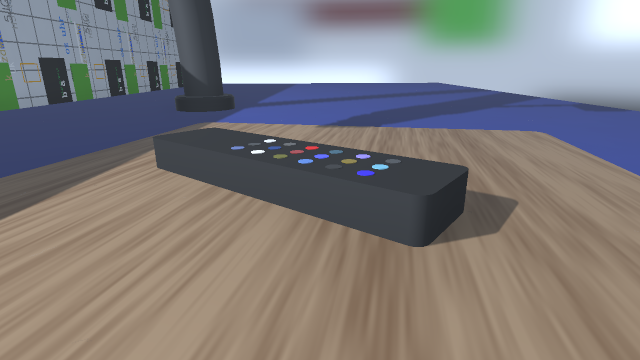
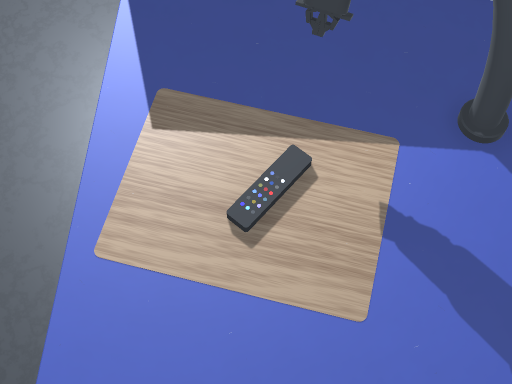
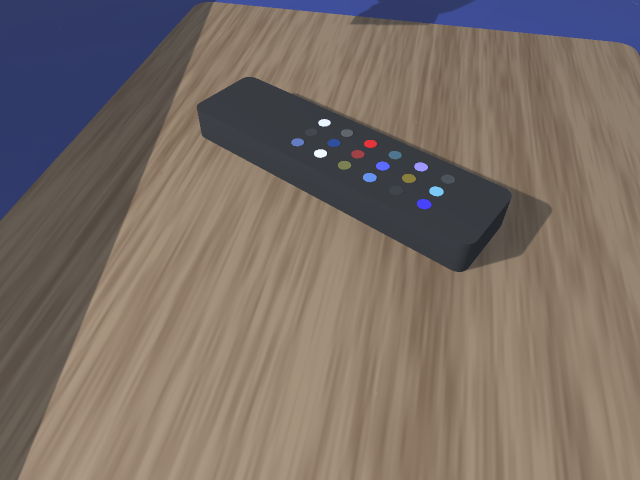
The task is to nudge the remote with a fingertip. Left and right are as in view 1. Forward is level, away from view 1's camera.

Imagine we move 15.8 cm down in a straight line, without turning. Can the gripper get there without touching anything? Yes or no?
Yes
